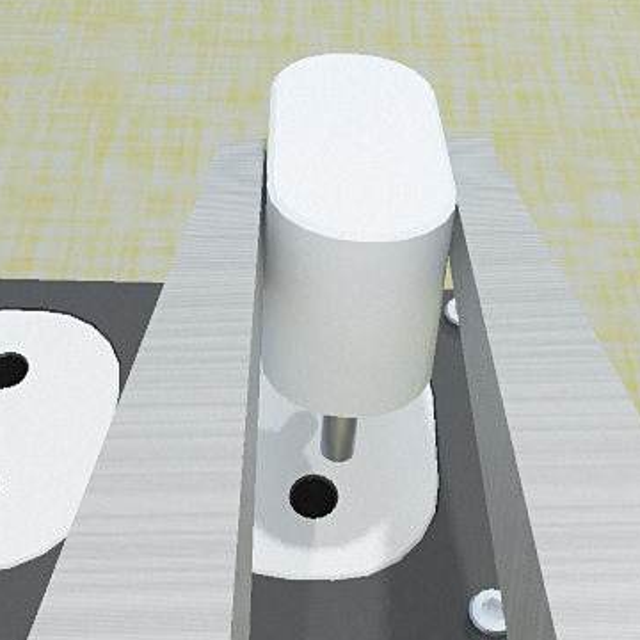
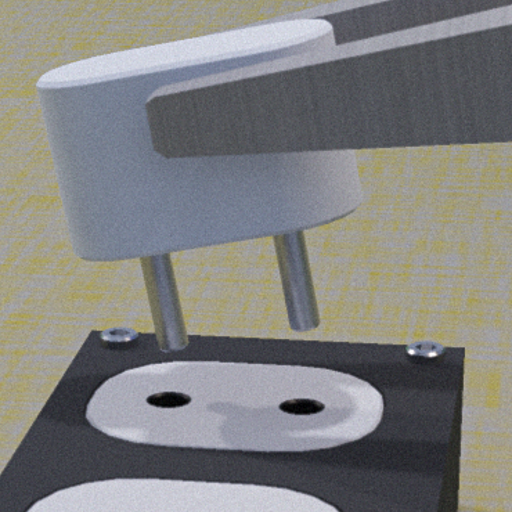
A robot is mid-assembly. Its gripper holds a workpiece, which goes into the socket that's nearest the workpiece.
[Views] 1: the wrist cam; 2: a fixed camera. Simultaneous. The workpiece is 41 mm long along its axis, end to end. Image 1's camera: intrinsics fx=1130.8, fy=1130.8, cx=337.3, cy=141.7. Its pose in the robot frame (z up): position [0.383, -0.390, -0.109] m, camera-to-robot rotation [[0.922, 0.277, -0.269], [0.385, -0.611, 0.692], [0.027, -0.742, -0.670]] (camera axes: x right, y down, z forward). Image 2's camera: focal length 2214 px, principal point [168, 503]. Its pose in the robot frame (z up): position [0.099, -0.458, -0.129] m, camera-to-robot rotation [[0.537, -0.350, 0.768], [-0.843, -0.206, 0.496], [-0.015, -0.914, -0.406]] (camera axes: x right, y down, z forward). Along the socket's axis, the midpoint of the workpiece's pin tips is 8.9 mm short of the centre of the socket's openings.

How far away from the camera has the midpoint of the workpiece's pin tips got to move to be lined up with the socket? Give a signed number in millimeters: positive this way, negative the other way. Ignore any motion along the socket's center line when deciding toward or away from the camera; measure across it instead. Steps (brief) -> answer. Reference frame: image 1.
Image 1: tip at [334, 398], socket at [315, 434]
Image 2: tip at [239, 338], socket at [235, 403]
Let g be the gap along the axis, d the offset away from image 1's camera, and s the offset to the right in image 1
s ≈ 2.5 mm
In image 1 it looks 4.6 mm out along the axis: 0.55 g + 0.83 d - 0.01 s = 4.6
In image 2 it looks 9.1 mm out along the axis: 0.93 g + 0.06 d + 0.36 s = 9.1
Solving: g = 8.8 mm, d = -0.3 mm
So: 0.3

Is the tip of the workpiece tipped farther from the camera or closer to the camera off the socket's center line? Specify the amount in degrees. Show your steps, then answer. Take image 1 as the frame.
Tip at [334, 398]
30 mm back along its center line: [351, 211]
If it were straight, that would be at [341, 243]
The difference has a component of 36.7 px farther from the camera
At about 6.22 px/mm, that's 36.7 / 6.22 = 5.9 mm
Its upper end leans asin(5.9 / 30) = 11° that way, so its tip points closer to the camera
So: closer, 11°

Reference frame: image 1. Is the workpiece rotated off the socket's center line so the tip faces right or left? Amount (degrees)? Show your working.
Tip at [334, 398]
30 mm back along its center line: [351, 211]
If it were straight, that would be at [341, 243]
The difference has a component of 9.0 px right
At about 8.57 px/mm, that's 9.0 / 8.57 = 1.1 mm
Its upper end leans asin(1.1 / 30) = 2° that way, so its tip points left
So: left, 2°

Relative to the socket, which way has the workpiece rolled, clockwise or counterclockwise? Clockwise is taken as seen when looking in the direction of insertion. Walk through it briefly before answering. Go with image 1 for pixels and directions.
Across its tip, its midline runs from [319, 397] to [350, 398]
Matched to the socket, that would run from [319, 397] to [350, 399]
So it's rolled about 2° counterclockwise
So: counterclockwise

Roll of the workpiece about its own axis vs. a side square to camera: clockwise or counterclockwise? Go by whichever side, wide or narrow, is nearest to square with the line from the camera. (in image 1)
counterclockwise
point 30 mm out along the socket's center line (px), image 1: [318, 291]
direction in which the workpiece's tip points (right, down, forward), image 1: [-0.07, 0.86, 0.51]
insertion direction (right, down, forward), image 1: [-0.03, 0.74, 0.67]
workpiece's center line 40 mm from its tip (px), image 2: [183, 57]
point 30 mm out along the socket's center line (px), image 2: [234, 197]
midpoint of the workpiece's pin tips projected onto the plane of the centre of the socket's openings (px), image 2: [239, 397]
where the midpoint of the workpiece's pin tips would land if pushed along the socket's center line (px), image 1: [333, 436]

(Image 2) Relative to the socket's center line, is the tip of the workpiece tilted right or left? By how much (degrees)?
right, 11°
